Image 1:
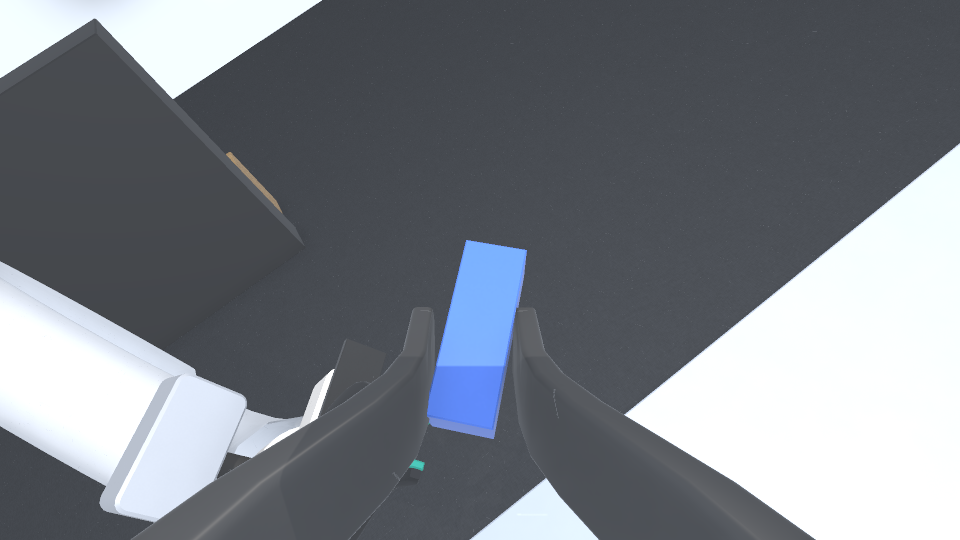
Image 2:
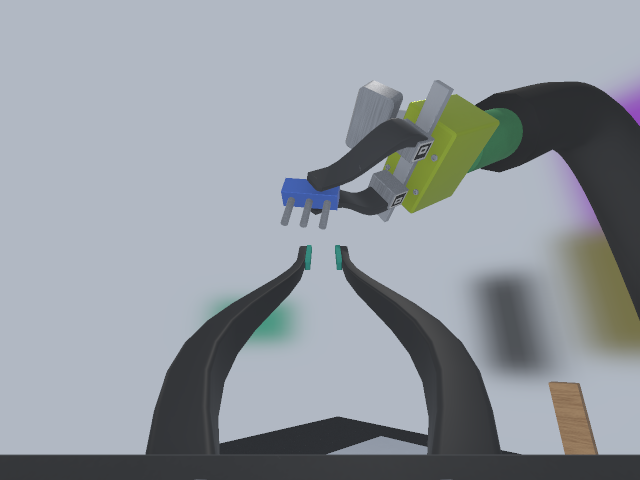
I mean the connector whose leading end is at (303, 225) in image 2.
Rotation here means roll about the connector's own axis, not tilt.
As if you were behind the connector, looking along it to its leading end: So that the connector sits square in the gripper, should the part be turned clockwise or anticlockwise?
anticlockwise
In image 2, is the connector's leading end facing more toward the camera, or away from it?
toward
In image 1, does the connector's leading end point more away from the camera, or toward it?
away
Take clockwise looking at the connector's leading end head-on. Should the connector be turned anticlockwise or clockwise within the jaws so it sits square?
clockwise
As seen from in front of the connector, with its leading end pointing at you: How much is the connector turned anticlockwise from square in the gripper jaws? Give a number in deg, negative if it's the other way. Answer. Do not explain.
+11.8
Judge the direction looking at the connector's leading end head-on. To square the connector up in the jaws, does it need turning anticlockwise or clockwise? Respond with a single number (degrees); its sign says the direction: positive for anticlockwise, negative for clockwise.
-11.8
